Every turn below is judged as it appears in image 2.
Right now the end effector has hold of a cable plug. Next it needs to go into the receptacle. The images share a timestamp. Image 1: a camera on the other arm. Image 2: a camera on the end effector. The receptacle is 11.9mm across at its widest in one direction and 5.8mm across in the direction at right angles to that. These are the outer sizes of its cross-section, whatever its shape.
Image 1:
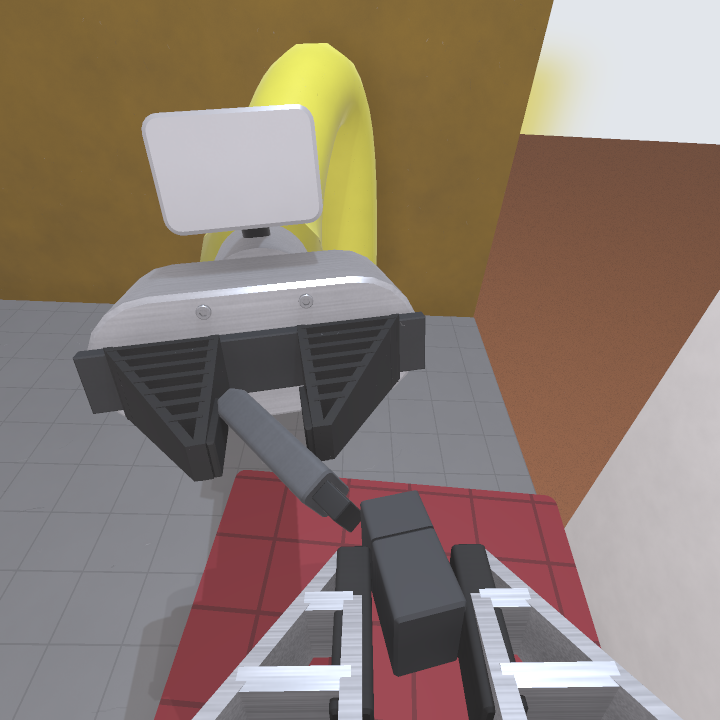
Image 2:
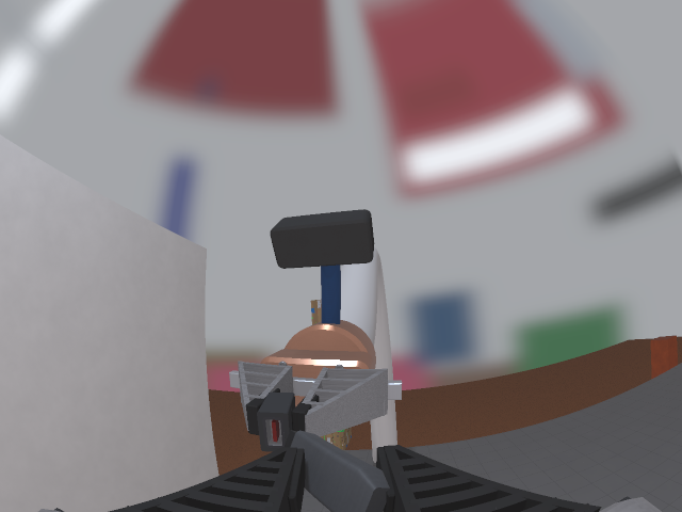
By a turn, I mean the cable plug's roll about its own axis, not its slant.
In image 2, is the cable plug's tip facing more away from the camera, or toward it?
away

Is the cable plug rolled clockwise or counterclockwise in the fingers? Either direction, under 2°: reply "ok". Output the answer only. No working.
clockwise

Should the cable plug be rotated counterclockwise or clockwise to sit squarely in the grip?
counterclockwise
